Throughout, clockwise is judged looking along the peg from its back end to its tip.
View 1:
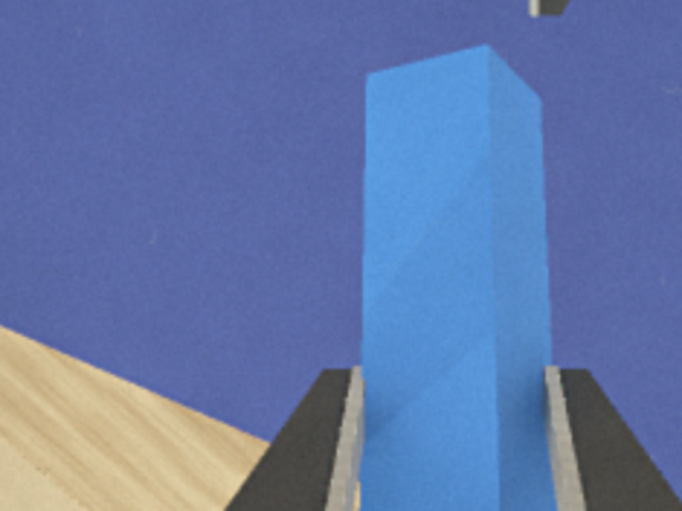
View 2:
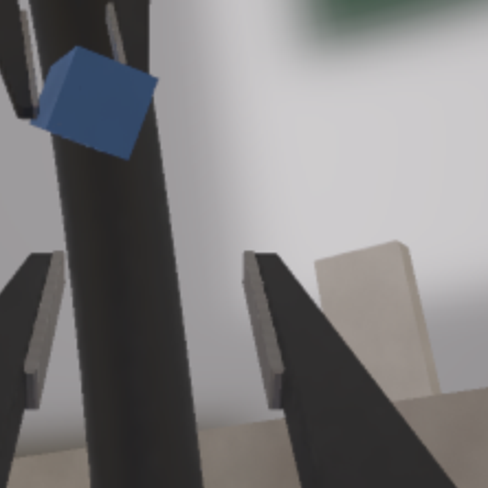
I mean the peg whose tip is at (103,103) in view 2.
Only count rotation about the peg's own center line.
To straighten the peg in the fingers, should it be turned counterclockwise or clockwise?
clockwise
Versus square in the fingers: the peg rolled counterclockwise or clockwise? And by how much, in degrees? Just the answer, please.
counterclockwise, 26°
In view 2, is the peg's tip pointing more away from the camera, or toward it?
toward
